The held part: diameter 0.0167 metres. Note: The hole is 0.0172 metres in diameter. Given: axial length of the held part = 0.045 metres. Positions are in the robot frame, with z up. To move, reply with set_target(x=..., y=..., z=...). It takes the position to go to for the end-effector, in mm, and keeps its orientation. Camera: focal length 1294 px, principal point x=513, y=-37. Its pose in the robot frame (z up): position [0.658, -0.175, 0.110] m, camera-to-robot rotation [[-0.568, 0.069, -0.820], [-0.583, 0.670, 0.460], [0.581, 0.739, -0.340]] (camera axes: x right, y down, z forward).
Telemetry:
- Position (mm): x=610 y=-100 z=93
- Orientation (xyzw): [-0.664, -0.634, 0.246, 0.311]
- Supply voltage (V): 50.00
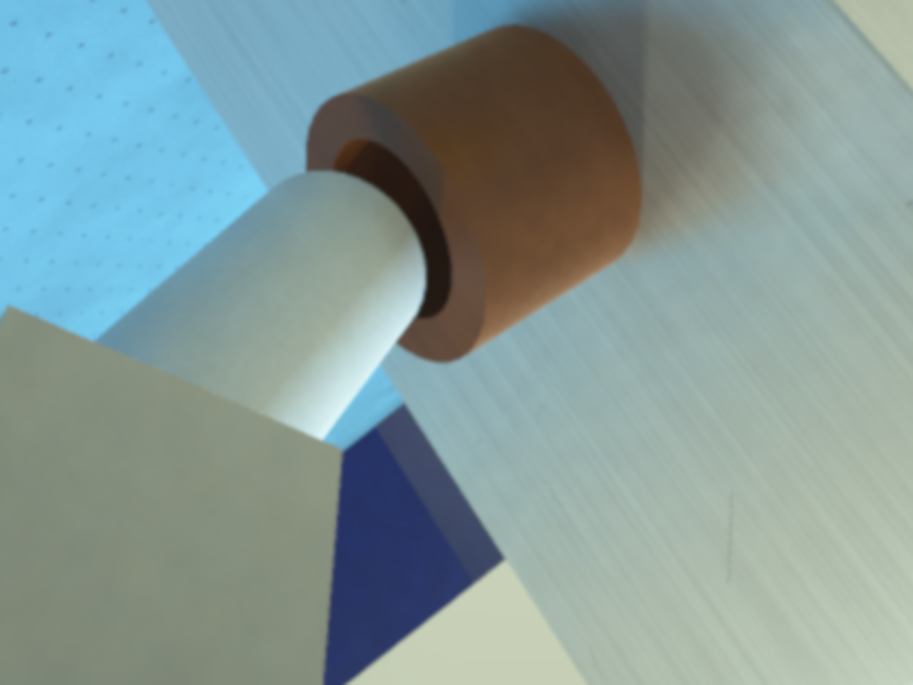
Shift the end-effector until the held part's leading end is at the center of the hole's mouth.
set_target(x=605, y=-103, z=93)
